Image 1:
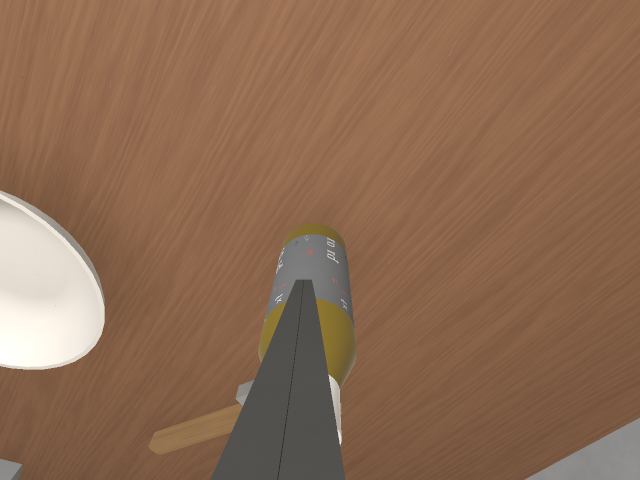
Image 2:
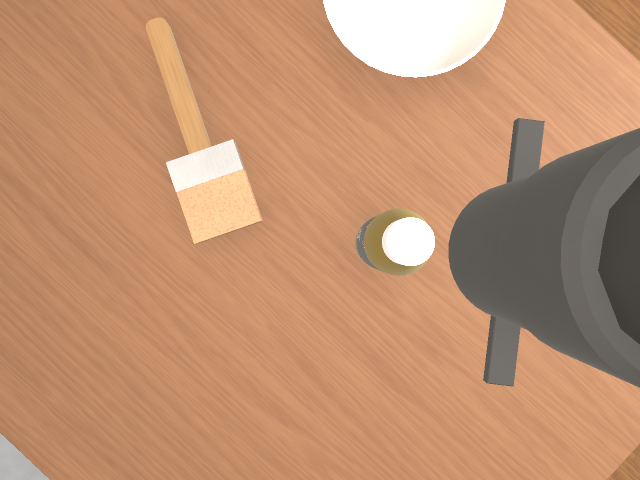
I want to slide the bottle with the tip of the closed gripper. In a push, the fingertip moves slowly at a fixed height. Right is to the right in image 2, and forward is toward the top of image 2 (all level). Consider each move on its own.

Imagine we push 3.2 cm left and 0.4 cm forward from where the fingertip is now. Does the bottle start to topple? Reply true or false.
true

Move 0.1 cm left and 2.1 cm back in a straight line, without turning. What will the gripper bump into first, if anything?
Nothing

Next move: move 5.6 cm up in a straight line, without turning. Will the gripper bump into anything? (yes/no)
no
